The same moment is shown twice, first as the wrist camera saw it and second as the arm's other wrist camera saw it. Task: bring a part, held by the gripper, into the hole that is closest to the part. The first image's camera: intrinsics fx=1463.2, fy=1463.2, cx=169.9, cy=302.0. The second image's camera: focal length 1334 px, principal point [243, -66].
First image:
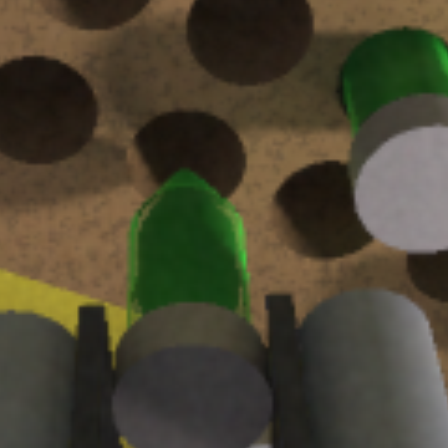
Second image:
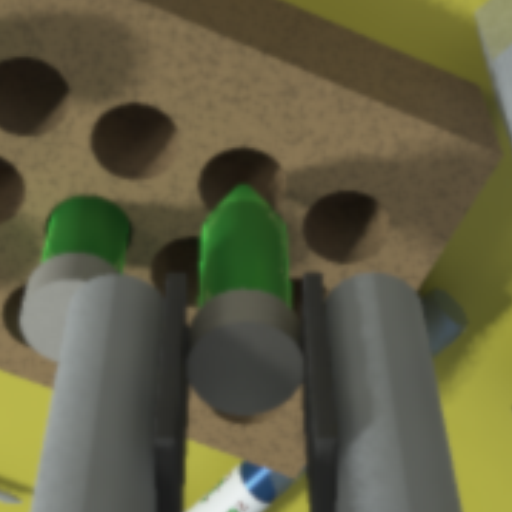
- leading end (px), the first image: [184, 181]
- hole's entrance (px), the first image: [186, 162]
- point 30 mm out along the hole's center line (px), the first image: [192, 326]
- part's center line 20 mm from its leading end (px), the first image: [188, 287]
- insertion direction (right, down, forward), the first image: [-0.01, -0.60, 0.80]
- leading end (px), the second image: [244, 193]
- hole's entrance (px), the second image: [242, 185]
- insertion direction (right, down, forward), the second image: [0.00, -0.38, 0.93]
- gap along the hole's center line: 0.0030 m
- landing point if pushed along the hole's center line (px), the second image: [244, 182]
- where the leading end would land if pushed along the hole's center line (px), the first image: [184, 166]

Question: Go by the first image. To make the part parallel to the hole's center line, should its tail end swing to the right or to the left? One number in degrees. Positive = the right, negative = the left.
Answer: 0.0

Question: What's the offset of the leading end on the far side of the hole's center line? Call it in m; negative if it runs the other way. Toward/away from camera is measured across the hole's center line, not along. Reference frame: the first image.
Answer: 0.0005
